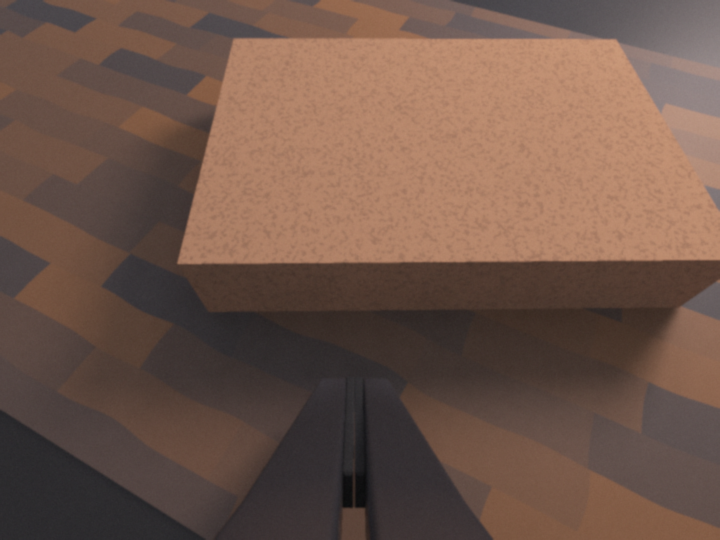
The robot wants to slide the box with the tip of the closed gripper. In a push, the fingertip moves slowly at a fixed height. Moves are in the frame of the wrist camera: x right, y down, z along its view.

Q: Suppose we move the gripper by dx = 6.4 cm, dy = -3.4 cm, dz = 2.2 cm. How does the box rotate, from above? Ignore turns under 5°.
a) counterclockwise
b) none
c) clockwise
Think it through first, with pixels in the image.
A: The push goes from (354, 389) to (555, 263).
In the image, it goes mostly right.
The center of mass is at (435, 160). Projected to the push's height, it's at (433, 169).
The push's line passes below the center of mass.
Pushing right, below the center of mass, turns it counterclockwise.
Answer: a
